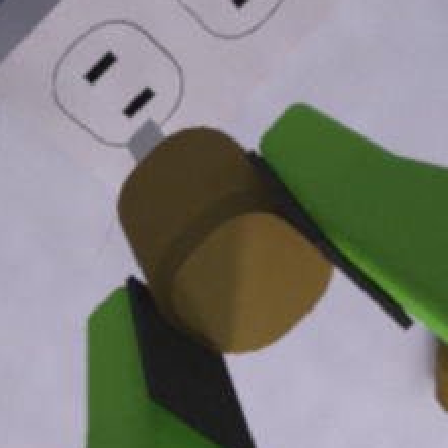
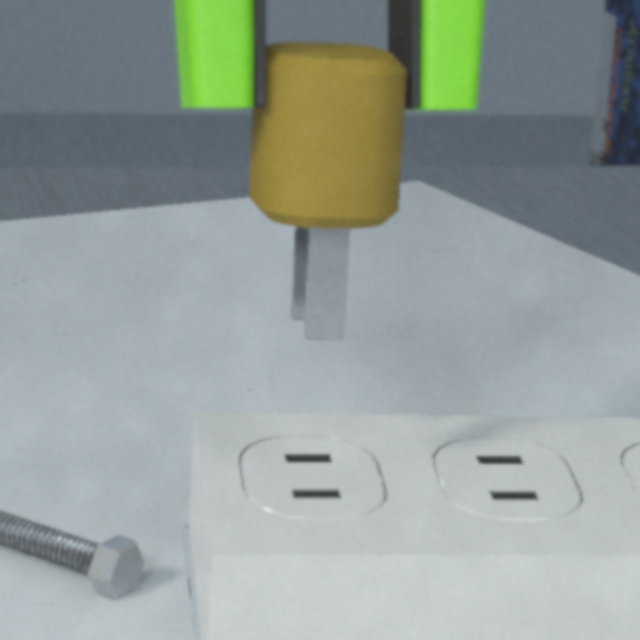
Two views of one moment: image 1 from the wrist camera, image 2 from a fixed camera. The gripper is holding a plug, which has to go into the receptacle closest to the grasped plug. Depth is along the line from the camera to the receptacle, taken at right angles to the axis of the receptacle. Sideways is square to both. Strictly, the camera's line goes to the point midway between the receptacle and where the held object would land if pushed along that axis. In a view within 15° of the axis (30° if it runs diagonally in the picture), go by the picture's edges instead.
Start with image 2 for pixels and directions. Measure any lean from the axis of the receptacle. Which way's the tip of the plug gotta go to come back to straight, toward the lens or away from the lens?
Away
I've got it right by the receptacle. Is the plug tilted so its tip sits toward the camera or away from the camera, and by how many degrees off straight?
Tip toward the camera, 10°
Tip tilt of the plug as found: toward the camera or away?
As found, the tip is tilted 10° toward the camera.
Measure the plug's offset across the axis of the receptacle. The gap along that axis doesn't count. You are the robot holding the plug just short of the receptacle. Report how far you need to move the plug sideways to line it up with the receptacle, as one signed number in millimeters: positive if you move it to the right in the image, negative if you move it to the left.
+1.1 mm
